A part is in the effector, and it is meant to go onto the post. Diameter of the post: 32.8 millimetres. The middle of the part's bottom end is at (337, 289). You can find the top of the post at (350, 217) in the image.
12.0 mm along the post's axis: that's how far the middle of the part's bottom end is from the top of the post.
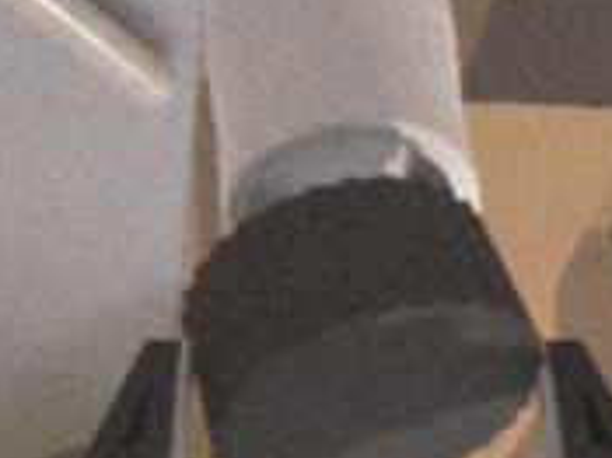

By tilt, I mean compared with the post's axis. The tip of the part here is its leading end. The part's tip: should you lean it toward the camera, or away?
away
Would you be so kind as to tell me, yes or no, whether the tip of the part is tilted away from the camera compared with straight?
No
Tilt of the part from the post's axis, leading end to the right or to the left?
left
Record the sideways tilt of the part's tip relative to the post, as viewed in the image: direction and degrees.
Left, 11.0°
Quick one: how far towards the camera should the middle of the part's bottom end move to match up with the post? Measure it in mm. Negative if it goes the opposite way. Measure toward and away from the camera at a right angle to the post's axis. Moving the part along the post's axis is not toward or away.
-1
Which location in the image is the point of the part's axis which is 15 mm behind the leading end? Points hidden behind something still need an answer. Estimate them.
(375, 392)
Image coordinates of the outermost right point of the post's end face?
(474, 203)
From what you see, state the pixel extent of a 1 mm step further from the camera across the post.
5.4
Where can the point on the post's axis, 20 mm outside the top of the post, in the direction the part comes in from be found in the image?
(366, 345)
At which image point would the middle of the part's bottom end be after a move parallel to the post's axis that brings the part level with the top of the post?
(330, 215)
